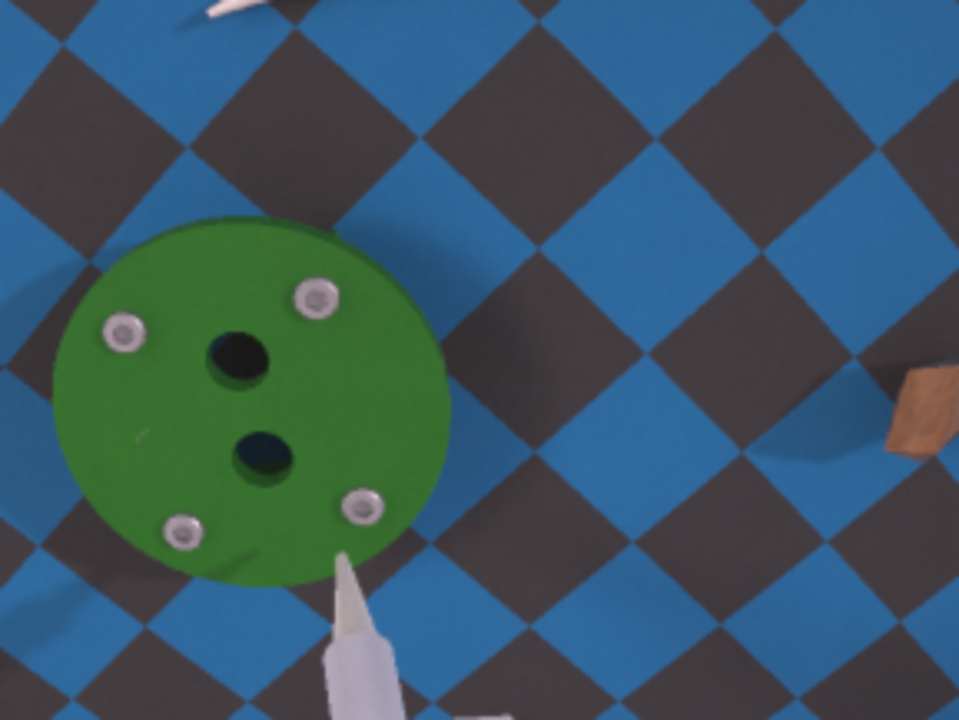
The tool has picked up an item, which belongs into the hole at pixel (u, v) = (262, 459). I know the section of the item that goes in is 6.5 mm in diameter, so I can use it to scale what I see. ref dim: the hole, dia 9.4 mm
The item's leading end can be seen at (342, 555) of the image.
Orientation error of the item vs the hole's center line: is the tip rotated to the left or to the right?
left
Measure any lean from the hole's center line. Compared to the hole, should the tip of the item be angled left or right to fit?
Right.
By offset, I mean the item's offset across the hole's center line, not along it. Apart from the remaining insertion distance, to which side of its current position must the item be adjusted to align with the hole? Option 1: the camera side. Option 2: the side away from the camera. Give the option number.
1
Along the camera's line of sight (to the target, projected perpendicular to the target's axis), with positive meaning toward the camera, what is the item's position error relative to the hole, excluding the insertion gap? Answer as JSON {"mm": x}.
{"mm": -5.9}
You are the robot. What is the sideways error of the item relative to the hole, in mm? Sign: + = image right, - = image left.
+14.2 mm
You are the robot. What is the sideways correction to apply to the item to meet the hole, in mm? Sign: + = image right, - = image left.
-14.2 mm
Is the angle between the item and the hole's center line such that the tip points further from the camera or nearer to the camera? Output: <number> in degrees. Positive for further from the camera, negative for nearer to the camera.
-5.8
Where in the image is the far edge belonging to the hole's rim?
(257, 486)
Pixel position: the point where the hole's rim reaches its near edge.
(267, 432)
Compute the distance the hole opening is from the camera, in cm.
18.5 cm
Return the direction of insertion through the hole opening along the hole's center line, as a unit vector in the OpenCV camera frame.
[0.06, -0.53, 0.85]
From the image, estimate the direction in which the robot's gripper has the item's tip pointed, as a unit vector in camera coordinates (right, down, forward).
[-0.12, -0.64, 0.76]
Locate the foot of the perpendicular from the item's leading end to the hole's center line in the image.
(251, 500)
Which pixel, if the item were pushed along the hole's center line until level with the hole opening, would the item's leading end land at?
(348, 512)
